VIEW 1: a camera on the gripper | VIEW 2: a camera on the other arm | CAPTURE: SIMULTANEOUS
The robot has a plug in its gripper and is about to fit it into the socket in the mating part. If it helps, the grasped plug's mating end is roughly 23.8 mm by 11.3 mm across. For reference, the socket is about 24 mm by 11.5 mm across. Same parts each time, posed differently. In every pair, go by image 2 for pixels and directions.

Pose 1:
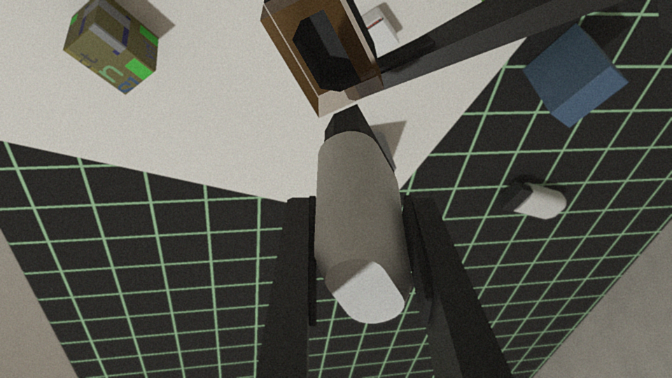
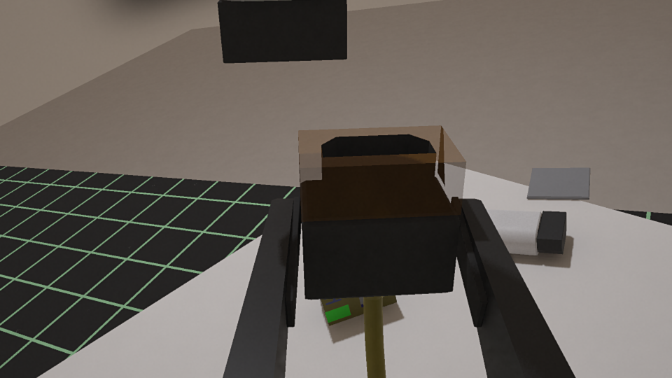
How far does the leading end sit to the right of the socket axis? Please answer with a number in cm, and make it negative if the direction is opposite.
-1.88

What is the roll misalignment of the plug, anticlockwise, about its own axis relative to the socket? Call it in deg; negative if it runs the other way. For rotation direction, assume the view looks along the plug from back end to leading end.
1

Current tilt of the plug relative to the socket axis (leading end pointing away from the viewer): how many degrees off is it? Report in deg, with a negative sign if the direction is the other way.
-2

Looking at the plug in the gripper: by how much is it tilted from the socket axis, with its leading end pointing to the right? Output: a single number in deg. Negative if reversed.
0

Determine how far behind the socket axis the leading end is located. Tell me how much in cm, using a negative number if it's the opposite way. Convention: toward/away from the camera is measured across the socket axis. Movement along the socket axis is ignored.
-0.10

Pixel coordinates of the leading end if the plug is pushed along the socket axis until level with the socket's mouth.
[290, 147]

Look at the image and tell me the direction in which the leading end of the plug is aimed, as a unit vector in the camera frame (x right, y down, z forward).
[0.02, 0.91, 0.41]

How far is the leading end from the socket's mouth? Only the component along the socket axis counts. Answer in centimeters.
1.99 cm

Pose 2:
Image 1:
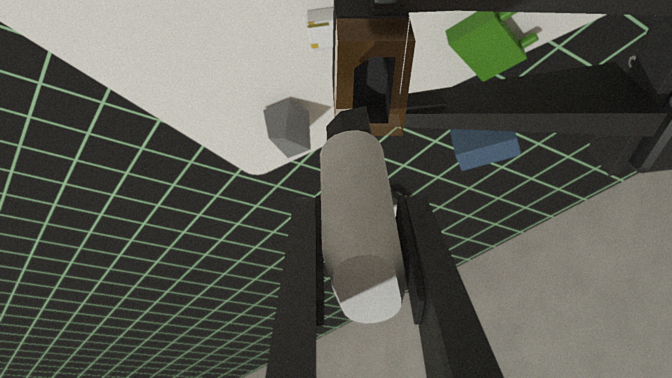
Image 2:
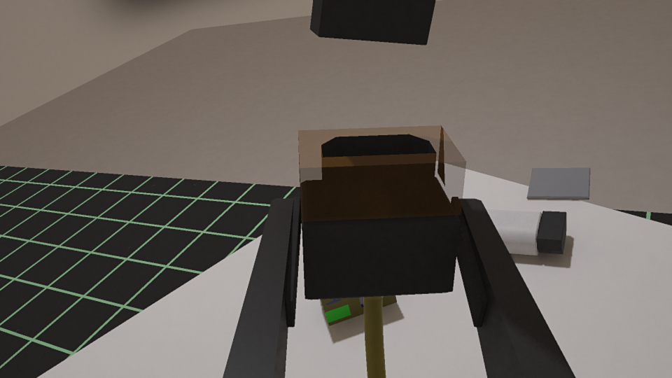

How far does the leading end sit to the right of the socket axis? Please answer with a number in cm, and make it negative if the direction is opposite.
-0.29

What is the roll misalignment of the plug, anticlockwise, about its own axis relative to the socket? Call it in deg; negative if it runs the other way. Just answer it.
13

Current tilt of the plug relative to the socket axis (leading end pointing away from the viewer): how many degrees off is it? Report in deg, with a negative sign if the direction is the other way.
-1

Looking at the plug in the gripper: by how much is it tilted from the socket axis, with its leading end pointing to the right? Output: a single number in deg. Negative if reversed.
-8

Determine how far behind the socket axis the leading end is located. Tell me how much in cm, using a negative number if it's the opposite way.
0.66

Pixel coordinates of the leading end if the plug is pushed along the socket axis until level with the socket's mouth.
[363, 133]

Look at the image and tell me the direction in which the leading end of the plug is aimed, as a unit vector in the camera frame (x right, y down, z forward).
[-0.13, 0.89, 0.43]

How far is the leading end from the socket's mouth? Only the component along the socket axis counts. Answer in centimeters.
2.22 cm

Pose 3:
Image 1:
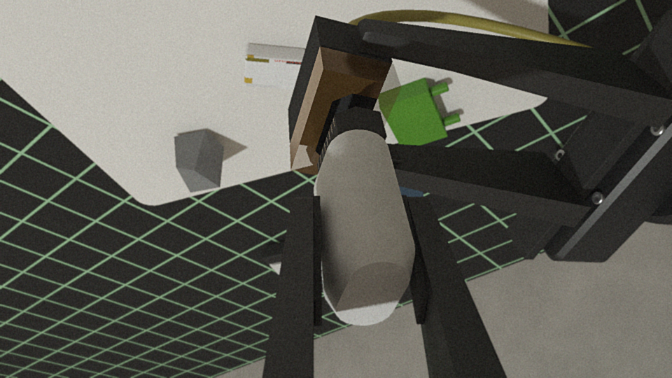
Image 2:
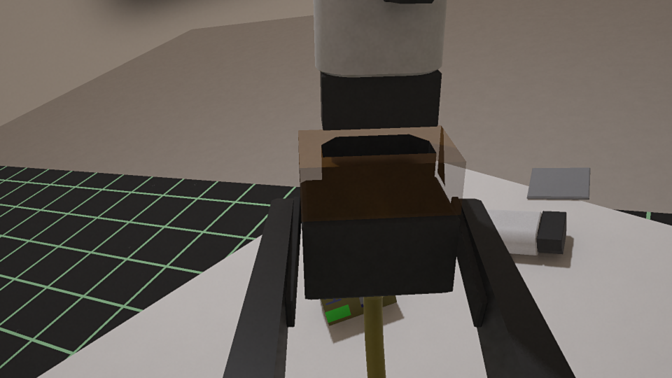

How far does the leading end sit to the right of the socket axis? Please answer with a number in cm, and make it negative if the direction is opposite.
0.00

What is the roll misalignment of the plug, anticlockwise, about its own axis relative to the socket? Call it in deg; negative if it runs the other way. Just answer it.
0

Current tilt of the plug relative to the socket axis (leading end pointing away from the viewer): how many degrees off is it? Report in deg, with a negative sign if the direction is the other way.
0

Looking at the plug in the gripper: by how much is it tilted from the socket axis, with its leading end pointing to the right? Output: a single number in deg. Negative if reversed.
0

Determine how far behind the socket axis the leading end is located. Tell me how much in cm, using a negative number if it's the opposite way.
0.00

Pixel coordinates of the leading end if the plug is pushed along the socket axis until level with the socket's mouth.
[376, 144]

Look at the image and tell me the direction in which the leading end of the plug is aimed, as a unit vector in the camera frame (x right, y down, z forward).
[0.01, 0.89, 0.45]

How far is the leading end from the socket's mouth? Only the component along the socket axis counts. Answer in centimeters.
0.58 cm

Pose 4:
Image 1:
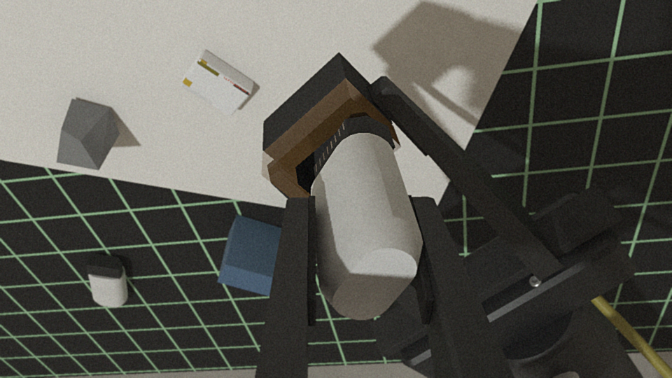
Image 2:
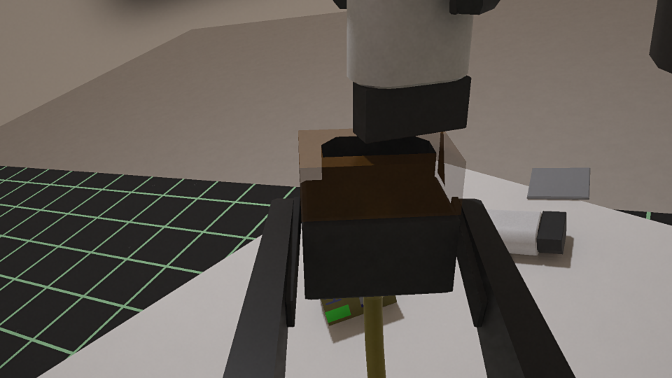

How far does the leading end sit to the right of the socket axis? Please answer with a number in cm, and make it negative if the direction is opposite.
0.61

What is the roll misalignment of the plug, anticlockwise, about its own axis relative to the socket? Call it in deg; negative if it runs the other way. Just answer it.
17

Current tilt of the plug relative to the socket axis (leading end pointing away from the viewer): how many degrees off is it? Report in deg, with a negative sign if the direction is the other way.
0

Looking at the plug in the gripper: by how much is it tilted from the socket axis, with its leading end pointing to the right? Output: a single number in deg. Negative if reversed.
0

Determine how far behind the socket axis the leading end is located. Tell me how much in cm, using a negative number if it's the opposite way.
0.20

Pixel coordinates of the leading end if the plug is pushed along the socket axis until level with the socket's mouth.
[404, 142]

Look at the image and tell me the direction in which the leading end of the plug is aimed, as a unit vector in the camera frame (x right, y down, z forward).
[0.01, 0.89, 0.45]

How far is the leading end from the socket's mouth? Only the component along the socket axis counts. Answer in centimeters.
0.35 cm

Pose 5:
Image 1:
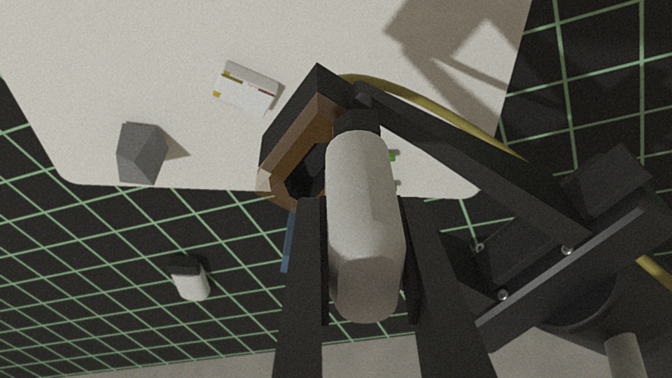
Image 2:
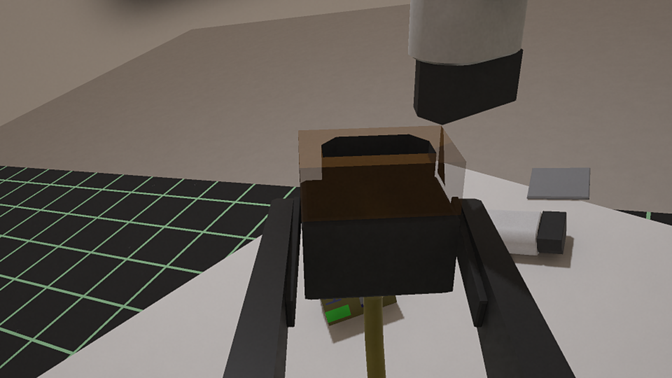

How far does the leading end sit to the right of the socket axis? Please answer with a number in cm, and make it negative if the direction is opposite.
1.74

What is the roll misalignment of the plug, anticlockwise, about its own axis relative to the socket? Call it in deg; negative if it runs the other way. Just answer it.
35

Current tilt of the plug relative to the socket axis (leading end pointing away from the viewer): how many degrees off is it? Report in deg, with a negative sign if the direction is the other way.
0

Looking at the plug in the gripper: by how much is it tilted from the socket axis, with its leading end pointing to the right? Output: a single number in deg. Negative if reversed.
0

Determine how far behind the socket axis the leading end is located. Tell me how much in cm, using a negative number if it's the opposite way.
0.34

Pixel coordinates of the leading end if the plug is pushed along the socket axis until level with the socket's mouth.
[456, 142]

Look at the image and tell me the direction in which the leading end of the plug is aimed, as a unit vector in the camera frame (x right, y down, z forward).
[0.01, 0.89, 0.45]

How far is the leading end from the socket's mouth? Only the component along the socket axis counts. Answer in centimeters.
0.84 cm
